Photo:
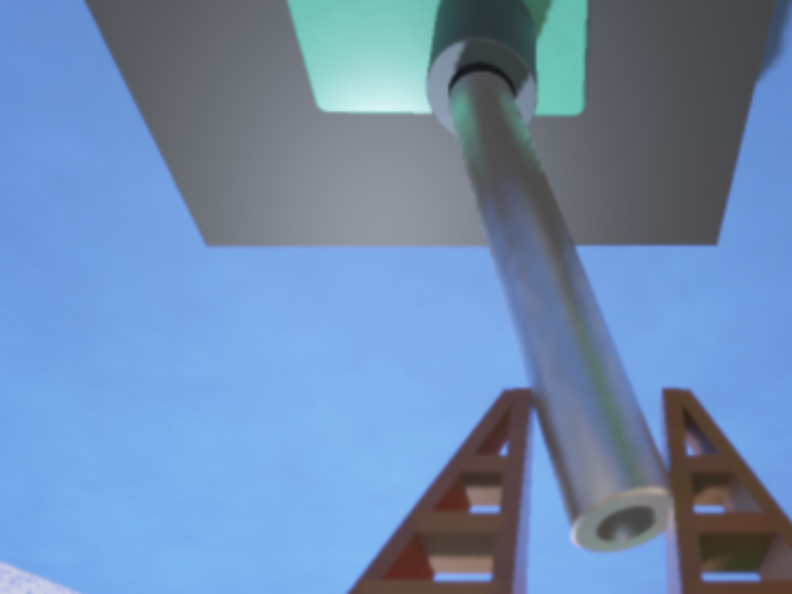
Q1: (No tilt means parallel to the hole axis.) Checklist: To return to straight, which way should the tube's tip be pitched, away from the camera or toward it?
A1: The tip should be pitched 5° toward the camera.

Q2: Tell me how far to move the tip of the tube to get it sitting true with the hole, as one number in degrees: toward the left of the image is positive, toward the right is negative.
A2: -11°
